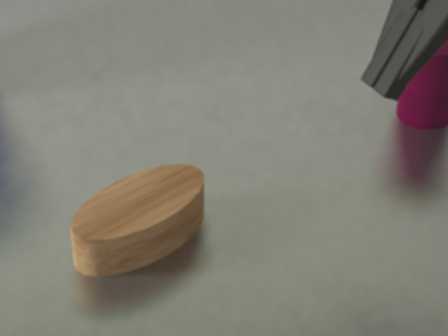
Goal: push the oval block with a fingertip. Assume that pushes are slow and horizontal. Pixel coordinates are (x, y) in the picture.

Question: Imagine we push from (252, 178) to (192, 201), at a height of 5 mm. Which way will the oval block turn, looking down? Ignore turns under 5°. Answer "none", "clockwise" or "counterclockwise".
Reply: none
